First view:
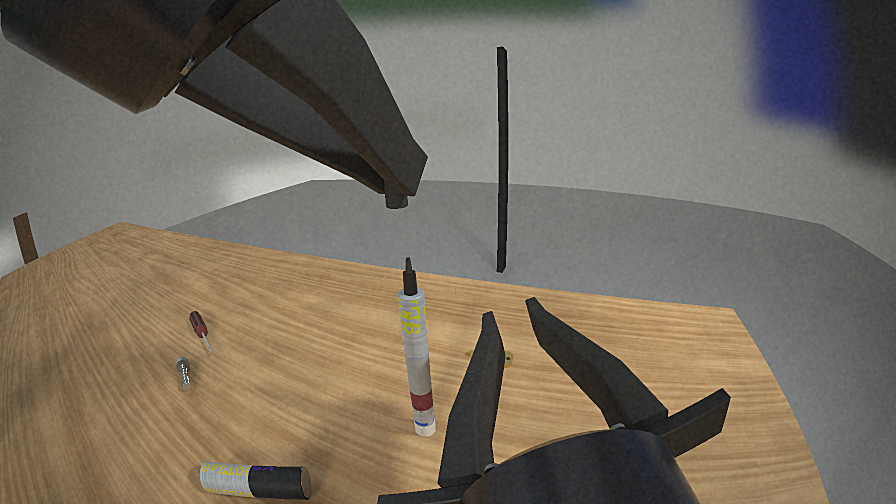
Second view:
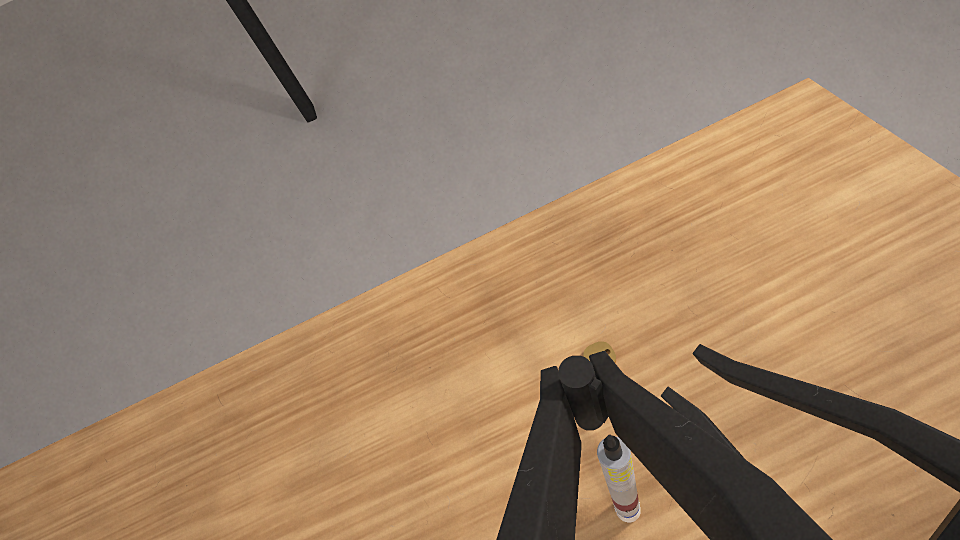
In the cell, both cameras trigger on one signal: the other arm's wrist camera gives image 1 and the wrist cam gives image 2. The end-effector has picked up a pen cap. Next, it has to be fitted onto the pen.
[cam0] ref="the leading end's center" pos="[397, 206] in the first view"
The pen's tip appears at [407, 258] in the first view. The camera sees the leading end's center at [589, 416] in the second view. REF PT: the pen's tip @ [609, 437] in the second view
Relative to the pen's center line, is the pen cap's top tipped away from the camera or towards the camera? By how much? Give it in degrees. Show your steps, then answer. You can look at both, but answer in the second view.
If it were straight, the pen cap would be seen about 21° from end-on
It's seen about 21° from end-on
Its top leans 21 - 21 = 0°
=> 0°

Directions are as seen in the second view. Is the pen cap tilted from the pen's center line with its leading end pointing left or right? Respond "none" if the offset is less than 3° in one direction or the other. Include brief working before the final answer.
Leading end at [589, 416]
30 mm back along its center line: [579, 381]
If it were straight, that would be at [579, 381]
The difference has a component of 0.0 px left
At about 3.3 px/mm, that's 0.0 / 3.3 = 0.0 mm
Its top leans asin(0.0 / 30) = 0° that way
=> none

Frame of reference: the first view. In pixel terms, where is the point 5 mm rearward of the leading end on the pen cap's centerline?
[396, 195]

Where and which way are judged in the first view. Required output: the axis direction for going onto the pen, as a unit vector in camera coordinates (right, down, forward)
[0.02, 0.93, 0.36]

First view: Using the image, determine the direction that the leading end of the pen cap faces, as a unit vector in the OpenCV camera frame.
[0.02, 0.93, 0.36]

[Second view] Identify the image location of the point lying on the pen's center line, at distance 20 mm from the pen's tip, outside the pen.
[605, 419]

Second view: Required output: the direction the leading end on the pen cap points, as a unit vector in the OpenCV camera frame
[0.27, 0.56, 0.78]

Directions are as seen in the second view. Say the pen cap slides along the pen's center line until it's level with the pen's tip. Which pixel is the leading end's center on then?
[596, 439]

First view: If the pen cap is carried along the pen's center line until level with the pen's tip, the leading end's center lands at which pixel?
[400, 255]

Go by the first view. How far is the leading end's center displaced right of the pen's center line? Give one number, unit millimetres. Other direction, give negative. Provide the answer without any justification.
-3.3

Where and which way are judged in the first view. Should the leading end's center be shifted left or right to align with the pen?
Right
